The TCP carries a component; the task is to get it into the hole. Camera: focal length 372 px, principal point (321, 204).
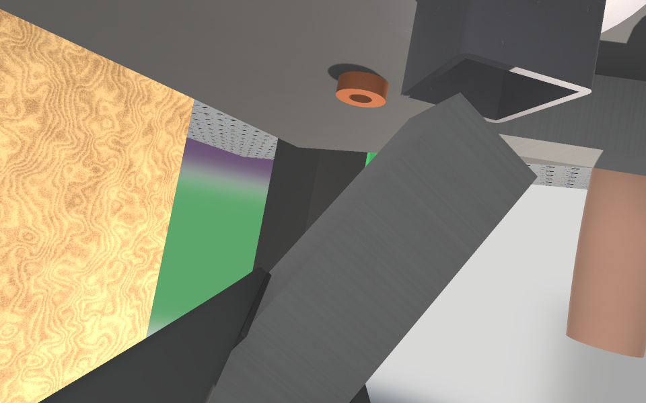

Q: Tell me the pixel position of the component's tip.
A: (466, 144)

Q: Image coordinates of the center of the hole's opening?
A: (483, 94)

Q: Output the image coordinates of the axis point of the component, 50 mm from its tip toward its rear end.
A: (365, 258)

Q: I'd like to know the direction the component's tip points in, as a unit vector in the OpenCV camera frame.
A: [0.67, -0.73, 0.12]

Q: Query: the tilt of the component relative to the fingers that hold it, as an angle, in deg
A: 71 deg

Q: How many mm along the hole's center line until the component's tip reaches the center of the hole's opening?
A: 15.3 mm

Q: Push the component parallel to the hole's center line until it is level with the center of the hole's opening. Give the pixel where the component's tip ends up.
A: (473, 98)

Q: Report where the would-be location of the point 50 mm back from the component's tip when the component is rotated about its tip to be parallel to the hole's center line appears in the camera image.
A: (439, 295)

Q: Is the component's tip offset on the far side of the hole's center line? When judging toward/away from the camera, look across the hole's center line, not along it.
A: Yes

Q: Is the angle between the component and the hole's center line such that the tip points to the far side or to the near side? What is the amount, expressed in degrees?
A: Far side, 17 deg

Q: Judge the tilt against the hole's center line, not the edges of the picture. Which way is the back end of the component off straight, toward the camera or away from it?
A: Toward the camera, by 17°.

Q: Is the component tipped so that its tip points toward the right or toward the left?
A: Its tip points toward the right.

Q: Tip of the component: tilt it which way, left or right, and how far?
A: 28° to the left

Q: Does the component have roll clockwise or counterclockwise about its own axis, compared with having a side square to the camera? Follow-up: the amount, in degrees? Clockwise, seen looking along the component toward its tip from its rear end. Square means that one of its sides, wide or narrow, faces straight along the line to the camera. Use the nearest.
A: Clockwise, 19 deg
